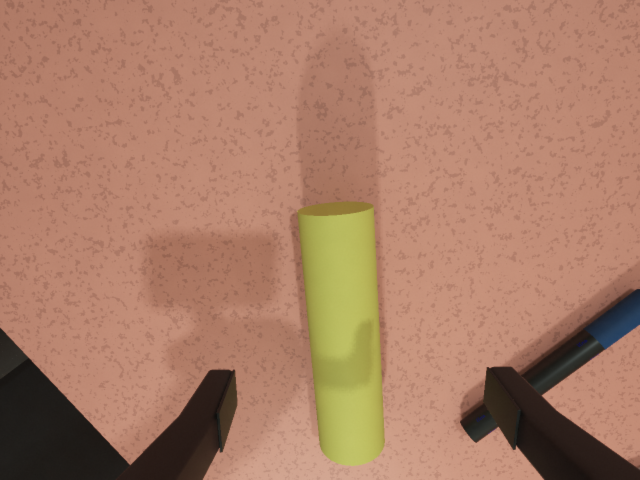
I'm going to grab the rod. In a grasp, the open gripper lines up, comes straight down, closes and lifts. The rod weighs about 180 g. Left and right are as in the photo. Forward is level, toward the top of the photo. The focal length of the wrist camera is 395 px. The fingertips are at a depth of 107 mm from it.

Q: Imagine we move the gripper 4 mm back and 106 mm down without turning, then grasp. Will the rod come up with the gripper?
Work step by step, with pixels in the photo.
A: Open fingertips: [277, 273] and [403, 272]
Their height above the table: 35 mm
Way in: clear.
The fingers overlap it by 7 mm from their tips.
They meet a corner or a slope.
That's too steep for friction to hold.
Answer: No

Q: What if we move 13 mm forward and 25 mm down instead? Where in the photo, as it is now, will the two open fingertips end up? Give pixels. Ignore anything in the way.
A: [250, 304] and [457, 302]

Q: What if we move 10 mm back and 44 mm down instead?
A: [261, 341] and [435, 339]

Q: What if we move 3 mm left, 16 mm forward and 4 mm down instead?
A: [226, 325] and [475, 322]

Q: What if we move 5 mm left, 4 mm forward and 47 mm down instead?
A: [247, 303] and [421, 301]

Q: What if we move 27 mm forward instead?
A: [230, 292] and [495, 289]

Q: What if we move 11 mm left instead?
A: [195, 386] and [443, 384]

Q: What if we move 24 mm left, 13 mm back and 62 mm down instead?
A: [213, 325] and [368, 323]
